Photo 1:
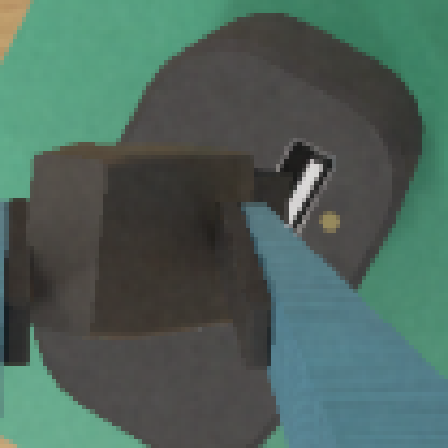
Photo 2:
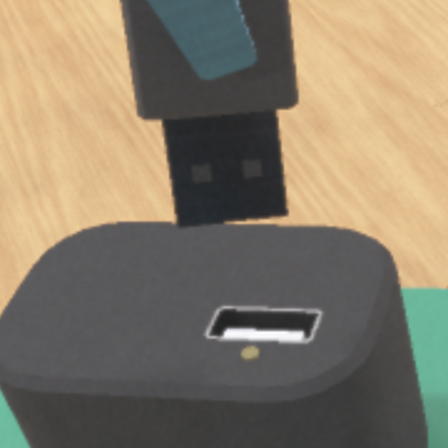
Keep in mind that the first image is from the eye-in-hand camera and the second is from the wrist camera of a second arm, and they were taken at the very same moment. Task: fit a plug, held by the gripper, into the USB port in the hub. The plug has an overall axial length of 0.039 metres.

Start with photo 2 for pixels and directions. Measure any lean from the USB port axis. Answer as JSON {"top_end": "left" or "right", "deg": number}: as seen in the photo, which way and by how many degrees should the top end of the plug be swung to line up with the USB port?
{"top_end": "left", "deg": 9}
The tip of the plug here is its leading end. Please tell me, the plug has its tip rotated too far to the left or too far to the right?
Too far to the left.
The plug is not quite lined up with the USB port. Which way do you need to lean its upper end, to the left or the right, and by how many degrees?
To the left, 9°
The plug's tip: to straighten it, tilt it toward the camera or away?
Away, by 19°.
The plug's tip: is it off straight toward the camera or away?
Toward, by 19°.
